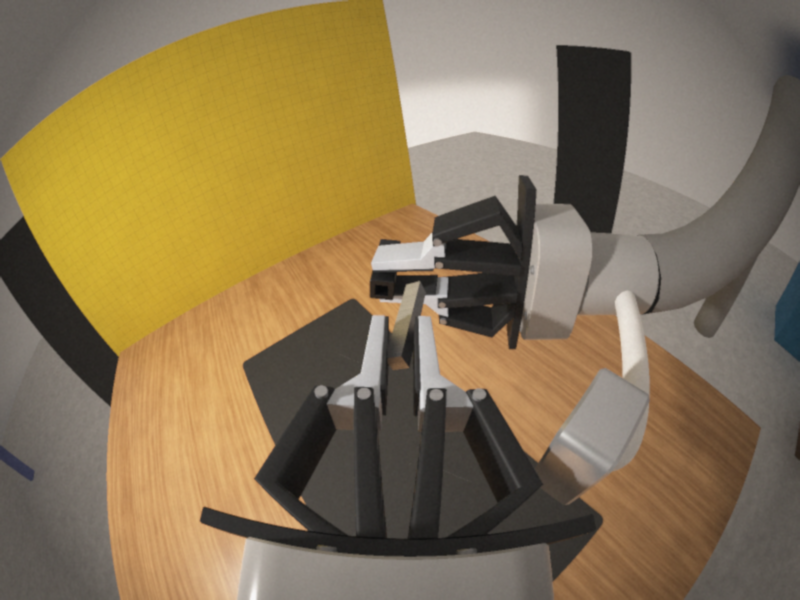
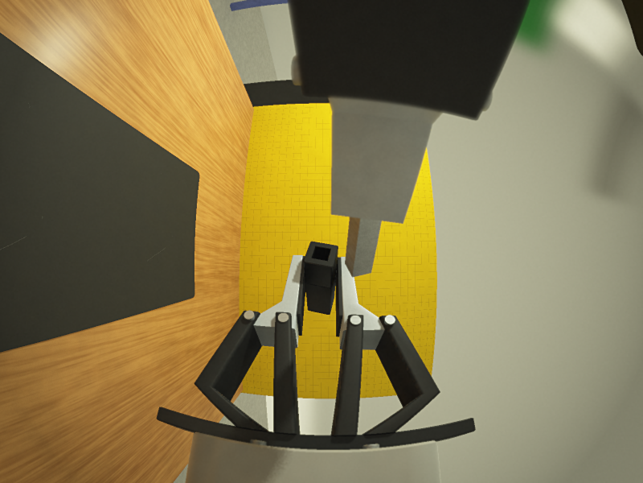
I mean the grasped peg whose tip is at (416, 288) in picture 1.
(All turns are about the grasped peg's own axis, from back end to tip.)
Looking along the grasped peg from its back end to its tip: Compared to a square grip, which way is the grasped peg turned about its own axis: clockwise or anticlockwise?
anticlockwise
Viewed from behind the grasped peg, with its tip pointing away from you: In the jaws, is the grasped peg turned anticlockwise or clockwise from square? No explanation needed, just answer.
anticlockwise
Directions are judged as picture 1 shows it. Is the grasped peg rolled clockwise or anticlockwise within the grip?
anticlockwise
